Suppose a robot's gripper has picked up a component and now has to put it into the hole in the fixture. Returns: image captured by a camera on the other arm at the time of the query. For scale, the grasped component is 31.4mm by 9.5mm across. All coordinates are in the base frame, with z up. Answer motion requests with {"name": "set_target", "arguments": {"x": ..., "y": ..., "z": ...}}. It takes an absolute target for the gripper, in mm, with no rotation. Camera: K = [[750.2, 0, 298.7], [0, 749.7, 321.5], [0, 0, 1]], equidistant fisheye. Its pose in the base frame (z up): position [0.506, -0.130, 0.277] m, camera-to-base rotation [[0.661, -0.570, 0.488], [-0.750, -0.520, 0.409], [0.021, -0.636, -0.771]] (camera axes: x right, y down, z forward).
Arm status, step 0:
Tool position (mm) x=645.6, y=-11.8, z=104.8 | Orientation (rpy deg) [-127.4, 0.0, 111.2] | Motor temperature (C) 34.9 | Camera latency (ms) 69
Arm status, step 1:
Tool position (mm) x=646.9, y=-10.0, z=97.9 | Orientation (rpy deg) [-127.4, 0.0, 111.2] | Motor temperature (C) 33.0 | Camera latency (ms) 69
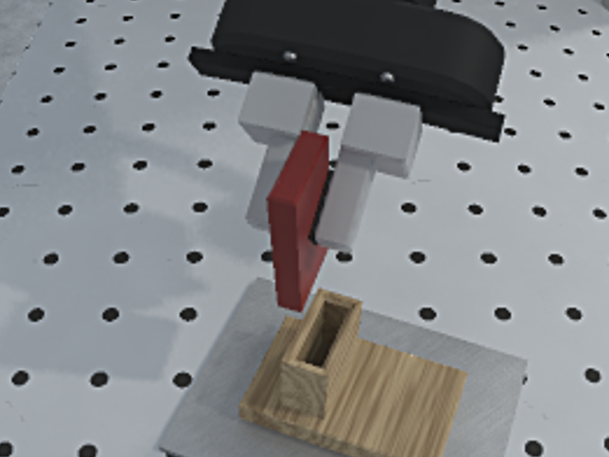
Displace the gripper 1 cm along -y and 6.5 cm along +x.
{"name": "set_target", "arguments": {"x": 711.9, "y": -20.0, "z": 97.9}}
